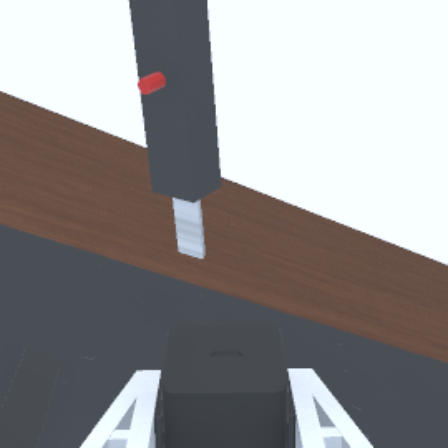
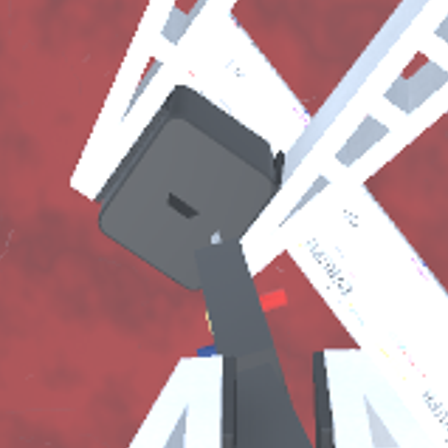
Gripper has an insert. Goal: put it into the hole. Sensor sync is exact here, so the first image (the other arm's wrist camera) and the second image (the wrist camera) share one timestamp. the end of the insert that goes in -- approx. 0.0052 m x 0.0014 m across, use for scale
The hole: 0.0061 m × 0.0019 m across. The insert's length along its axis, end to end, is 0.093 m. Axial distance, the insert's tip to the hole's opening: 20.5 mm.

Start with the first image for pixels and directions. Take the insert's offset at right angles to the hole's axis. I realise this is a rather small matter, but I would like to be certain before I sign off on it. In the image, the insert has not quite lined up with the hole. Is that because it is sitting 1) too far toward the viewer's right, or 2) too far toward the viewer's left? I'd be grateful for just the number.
2
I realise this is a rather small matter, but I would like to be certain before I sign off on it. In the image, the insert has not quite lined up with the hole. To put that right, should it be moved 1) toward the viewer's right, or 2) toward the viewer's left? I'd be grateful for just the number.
1
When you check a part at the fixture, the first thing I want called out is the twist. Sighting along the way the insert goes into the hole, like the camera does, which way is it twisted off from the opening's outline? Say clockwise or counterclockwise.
clockwise
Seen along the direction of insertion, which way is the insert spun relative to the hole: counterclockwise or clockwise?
It's spun clockwise.
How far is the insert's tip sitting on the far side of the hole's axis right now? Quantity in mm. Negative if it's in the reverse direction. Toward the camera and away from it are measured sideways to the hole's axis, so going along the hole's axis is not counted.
-3
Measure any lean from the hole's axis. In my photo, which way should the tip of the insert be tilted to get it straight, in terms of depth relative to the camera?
Toward the camera
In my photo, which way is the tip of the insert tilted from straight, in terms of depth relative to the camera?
Away from the camera
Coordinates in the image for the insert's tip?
(193, 254)
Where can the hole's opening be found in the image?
(226, 353)
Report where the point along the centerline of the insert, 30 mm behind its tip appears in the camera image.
(174, 70)
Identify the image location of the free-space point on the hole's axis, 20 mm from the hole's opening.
(225, 248)
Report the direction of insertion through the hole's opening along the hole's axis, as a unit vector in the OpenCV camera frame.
[0.01, 0.87, 0.49]
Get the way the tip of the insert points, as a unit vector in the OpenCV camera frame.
[0.07, 0.83, 0.56]
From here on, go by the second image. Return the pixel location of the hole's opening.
(181, 207)
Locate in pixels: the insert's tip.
(218, 248)
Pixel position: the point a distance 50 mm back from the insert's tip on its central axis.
(250, 365)
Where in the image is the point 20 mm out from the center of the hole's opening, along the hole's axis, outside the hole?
(177, 245)
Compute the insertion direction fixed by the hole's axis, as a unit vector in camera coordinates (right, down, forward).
[-0.02, -0.38, 0.92]
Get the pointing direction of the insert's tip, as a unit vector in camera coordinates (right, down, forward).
[-0.12, -0.36, 0.93]
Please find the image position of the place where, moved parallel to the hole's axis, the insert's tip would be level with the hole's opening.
(220, 208)
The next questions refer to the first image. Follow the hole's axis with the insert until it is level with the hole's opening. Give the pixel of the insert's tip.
(196, 363)
